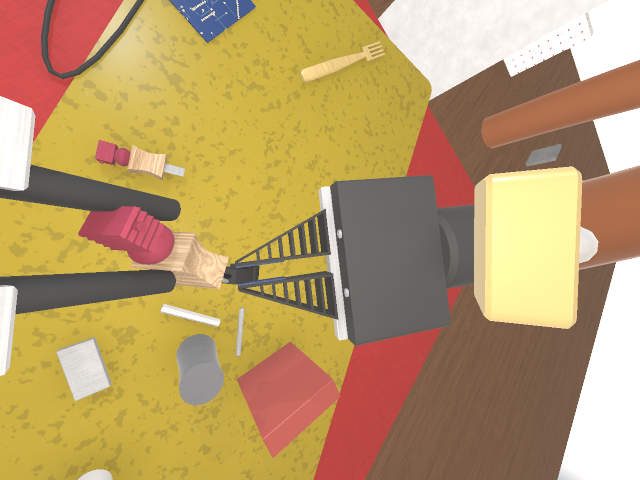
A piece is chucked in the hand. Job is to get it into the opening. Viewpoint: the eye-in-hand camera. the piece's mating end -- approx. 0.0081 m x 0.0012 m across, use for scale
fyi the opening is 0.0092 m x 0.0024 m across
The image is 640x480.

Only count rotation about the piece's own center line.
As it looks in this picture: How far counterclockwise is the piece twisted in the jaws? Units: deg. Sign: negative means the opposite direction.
-1
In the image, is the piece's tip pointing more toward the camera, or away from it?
Away
